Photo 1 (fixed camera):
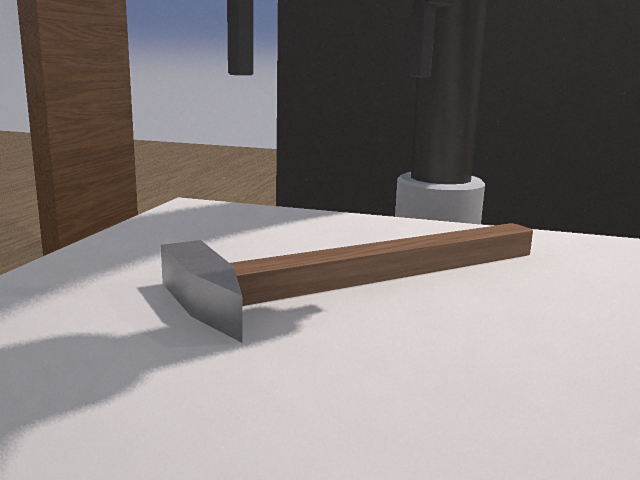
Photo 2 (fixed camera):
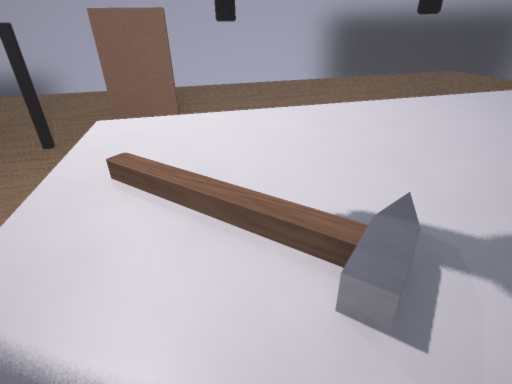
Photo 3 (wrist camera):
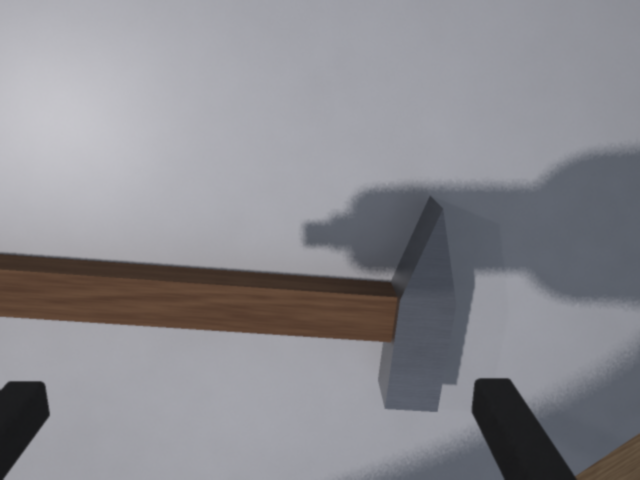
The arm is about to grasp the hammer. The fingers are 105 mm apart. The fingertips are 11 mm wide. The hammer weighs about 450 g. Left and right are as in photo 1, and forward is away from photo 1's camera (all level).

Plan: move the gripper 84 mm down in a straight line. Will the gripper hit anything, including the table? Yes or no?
No
